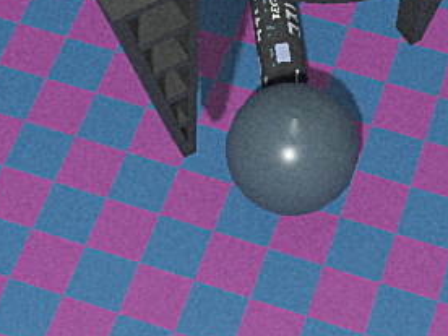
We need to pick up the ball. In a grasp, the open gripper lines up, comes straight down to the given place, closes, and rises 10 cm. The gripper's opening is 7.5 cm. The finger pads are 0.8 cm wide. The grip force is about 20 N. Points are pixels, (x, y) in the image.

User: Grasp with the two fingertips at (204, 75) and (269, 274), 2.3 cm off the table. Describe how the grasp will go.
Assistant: It slips out as the fingers close.
